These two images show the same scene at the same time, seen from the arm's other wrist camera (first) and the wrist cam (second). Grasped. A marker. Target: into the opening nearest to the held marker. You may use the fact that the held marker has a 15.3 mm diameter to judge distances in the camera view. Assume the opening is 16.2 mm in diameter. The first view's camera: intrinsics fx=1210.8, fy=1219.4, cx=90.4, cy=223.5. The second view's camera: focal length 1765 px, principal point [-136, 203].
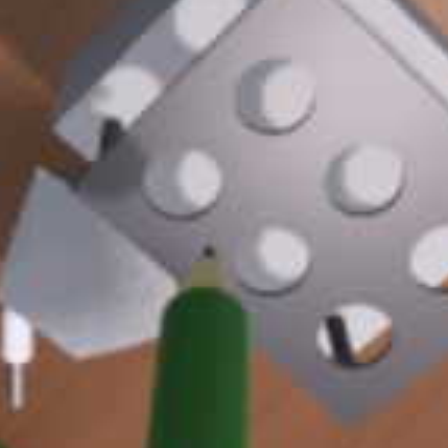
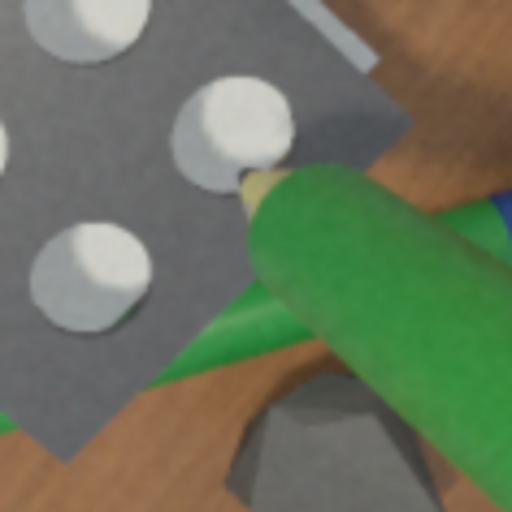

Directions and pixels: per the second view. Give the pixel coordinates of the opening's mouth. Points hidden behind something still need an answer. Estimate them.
[234, 137]
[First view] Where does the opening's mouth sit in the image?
[182, 184]
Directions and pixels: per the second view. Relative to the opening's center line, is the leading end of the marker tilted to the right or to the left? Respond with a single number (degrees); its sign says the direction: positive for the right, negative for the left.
-3
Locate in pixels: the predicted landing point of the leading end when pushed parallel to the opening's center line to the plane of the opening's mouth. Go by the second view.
[196, 120]
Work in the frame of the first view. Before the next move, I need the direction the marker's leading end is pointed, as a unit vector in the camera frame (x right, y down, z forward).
[0.12, -0.48, 0.87]
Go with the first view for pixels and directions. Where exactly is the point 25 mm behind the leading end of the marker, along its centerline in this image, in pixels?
[205, 323]
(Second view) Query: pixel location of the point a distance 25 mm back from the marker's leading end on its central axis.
[320, 234]
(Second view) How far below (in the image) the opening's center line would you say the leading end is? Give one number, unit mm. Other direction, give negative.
-2
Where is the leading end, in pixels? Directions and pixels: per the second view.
[243, 174]
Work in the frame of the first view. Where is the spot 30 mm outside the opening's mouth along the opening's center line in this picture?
[183, 252]
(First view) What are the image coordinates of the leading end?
[209, 249]
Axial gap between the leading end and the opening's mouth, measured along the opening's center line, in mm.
24 mm
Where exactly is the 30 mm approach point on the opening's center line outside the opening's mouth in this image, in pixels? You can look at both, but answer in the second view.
[299, 210]
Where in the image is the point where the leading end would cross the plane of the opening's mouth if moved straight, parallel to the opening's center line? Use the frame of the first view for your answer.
[205, 195]
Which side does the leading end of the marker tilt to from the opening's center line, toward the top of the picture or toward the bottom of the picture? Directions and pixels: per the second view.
down
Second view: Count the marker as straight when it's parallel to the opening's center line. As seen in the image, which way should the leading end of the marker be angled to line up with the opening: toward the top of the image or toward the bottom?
top
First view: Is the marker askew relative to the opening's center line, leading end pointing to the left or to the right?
right
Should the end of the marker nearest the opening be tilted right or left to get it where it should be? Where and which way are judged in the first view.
left
